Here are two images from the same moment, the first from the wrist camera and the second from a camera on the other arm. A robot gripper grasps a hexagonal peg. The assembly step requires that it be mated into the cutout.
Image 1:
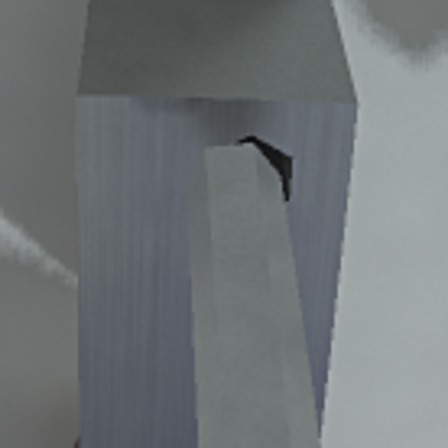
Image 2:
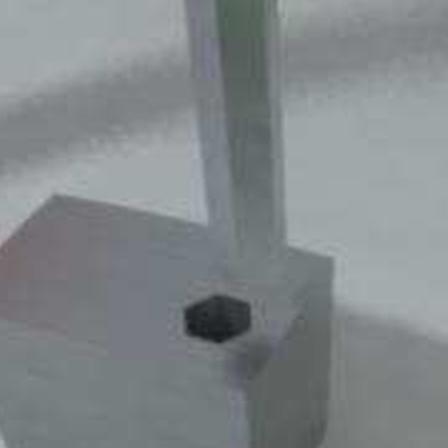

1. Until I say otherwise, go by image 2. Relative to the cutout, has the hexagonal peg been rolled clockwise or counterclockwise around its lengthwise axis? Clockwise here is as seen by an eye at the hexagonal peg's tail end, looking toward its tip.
Clockwise
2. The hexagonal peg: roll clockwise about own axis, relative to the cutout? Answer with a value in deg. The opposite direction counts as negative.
+21
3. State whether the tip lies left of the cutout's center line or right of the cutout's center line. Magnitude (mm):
Right, 5.9 mm
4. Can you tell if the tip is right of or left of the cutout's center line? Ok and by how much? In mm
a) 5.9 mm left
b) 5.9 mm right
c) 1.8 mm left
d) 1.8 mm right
b
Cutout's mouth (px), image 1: x=249, y=178
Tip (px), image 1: x=233, y=180
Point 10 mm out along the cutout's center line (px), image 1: x=252, y=215
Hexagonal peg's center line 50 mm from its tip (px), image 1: x=257, y=430
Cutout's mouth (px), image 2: x=218, y=318
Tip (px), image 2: x=251, y=267
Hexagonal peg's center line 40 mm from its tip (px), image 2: x=234, y=34
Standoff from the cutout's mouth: 10.6 mm
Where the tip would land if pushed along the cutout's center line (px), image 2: x=253, y=316
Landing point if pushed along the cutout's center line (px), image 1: x=230, y=142
